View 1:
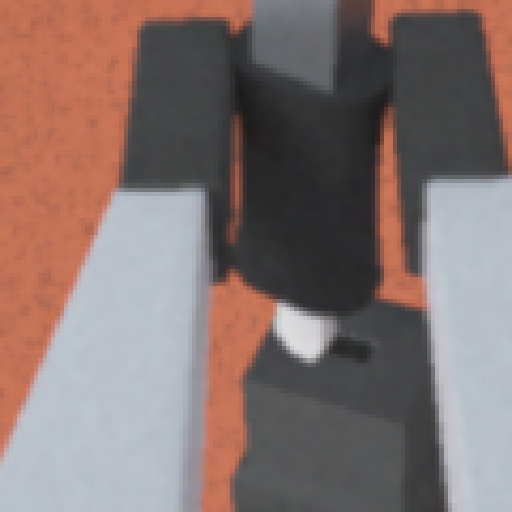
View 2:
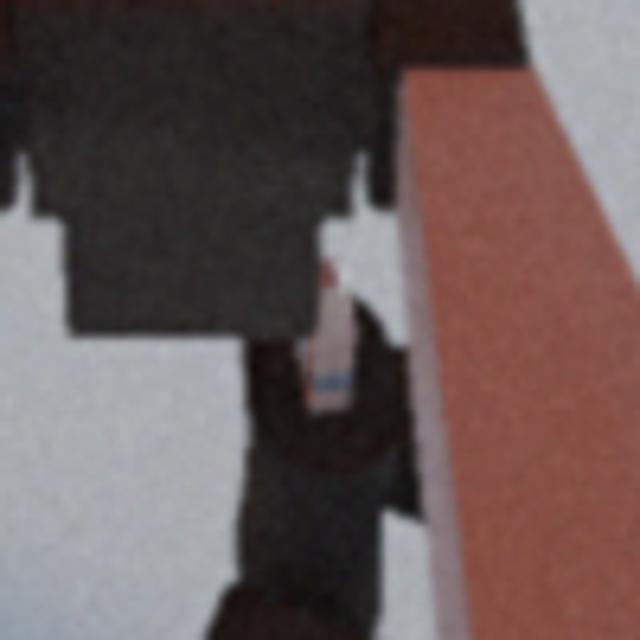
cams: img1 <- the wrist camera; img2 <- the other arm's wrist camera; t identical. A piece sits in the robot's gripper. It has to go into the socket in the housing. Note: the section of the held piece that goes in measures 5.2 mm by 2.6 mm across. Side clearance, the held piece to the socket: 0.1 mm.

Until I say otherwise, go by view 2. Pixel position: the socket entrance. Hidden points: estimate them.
(191, 212)
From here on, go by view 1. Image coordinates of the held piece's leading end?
(304, 352)
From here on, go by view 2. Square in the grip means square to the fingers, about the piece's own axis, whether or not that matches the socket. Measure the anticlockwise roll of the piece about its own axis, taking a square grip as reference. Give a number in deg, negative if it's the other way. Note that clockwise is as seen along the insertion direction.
-31
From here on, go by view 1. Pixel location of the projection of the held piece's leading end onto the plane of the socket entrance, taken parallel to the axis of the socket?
(307, 410)
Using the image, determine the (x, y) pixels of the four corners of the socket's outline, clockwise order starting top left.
(328, 329), (375, 342), (366, 363), (318, 349)
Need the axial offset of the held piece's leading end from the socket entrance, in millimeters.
8.6
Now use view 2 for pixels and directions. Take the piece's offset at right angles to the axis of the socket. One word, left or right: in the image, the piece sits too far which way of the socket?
right
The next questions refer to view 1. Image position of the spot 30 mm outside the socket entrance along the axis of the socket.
(343, 132)
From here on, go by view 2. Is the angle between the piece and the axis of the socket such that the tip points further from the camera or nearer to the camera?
further
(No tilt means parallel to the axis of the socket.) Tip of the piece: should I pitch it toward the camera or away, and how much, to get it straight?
Toward, 3°
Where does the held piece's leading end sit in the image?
(329, 273)
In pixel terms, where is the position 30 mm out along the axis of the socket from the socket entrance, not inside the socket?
(191, 451)
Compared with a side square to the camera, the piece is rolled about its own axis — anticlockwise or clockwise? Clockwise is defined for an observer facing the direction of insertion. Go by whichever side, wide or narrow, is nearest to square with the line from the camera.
clockwise
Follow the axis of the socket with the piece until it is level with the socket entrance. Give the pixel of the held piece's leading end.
(334, 198)
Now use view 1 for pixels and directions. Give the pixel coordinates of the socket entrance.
(347, 346)
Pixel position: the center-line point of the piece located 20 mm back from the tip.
(308, 205)
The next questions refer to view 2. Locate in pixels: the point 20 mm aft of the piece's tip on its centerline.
(317, 439)
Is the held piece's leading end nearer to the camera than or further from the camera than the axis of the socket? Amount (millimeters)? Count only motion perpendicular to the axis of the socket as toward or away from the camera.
1.5 mm further
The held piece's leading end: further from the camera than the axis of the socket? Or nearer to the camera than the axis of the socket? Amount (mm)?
1.5 mm further
